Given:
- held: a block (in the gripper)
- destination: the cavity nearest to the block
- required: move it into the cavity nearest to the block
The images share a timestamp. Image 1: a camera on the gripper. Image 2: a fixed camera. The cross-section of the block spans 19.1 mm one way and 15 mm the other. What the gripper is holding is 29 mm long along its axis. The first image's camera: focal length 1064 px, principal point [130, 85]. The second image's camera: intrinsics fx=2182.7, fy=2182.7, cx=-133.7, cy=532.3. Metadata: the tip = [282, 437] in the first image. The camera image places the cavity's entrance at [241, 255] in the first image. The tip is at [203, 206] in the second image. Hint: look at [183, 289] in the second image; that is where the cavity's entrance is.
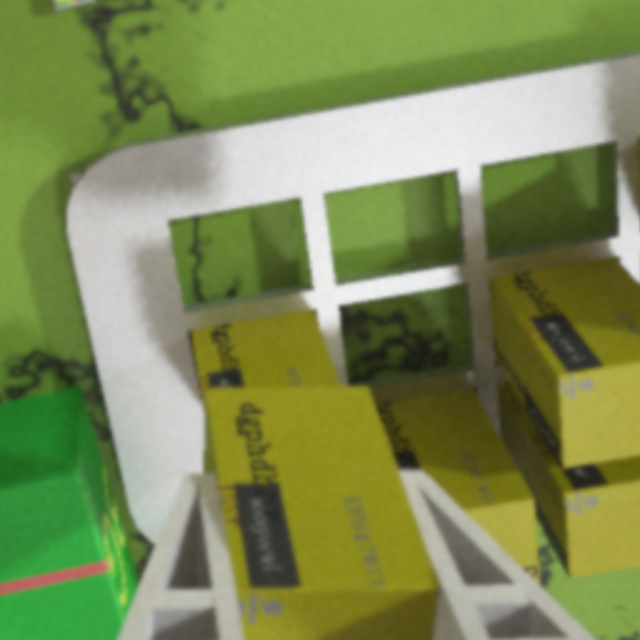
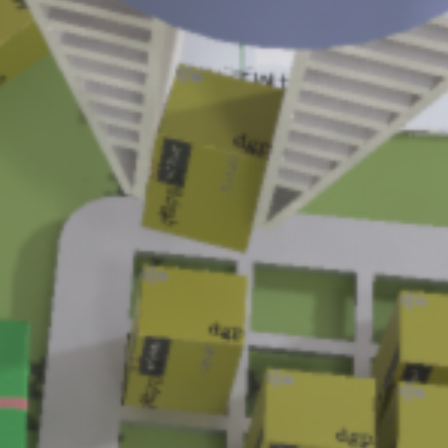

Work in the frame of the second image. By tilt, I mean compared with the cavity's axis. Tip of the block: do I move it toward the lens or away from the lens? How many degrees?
Toward the lens, 3°
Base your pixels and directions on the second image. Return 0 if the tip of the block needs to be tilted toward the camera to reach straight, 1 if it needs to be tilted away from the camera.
0
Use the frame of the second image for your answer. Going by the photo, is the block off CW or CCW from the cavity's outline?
It's off 11° CW.
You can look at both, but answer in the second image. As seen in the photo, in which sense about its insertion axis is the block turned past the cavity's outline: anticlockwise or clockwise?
clockwise
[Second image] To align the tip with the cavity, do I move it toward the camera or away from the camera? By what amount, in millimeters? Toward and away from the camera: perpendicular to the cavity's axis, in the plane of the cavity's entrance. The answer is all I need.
5.3 mm away
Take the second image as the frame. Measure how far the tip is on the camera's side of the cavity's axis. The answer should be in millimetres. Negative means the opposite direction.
5.3
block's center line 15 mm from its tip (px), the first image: [304, 533]
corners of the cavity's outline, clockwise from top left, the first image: [166, 220], [301, 196], [314, 290], [184, 313]
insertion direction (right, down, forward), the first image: [-0.03, -0.33, 0.94]
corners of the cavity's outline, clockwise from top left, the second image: [134, 250], [237, 260], [233, 329], [128, 319]
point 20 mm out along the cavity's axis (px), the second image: [196, 231]
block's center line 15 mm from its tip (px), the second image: [213, 159]
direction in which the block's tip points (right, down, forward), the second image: [0.03, 0.40, 0.92]
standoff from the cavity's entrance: 35.6 mm
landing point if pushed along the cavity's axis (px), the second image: [180, 312]
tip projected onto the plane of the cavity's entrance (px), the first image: [244, 287]
